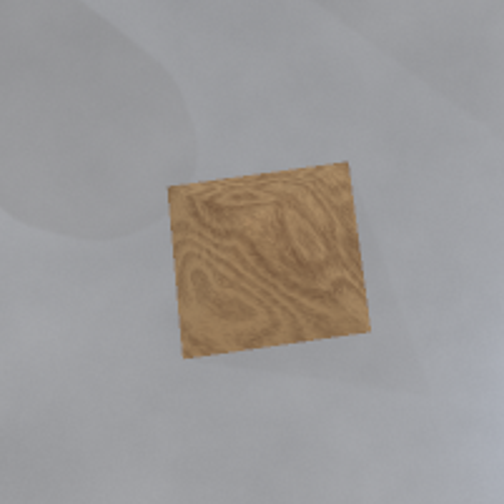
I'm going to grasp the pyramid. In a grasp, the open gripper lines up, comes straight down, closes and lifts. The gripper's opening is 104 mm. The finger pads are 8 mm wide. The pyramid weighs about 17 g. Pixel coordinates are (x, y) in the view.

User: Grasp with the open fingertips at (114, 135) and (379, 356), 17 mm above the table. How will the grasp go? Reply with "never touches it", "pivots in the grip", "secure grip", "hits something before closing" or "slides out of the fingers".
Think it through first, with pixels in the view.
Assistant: Way in: clear.
The fingers overlap it by 10 mm from their tips.
They meet a corner or a slope.
That's too steep for friction to hold.
Answer: slides out of the fingers
